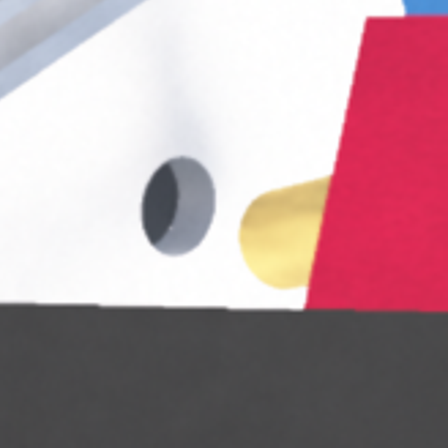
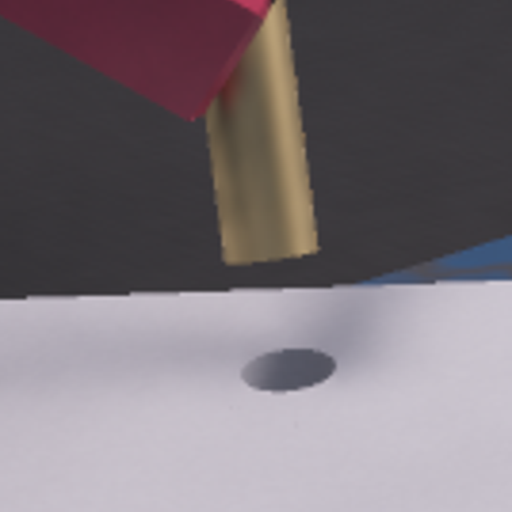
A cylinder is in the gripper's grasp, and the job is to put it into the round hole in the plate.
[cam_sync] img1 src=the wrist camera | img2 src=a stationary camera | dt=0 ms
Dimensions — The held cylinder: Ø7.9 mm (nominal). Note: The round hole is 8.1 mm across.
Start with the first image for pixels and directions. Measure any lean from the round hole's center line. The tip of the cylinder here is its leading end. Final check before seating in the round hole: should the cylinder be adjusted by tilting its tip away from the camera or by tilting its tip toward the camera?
It should be adjusted by tilting its tip 16.9° toward the camera.
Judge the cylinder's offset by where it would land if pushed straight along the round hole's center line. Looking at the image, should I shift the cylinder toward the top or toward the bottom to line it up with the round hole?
Shift it toward the top of the image.
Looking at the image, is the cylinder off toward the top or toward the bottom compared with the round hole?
It's off toward the bottom of the image.
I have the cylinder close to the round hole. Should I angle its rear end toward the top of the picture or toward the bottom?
Bottom
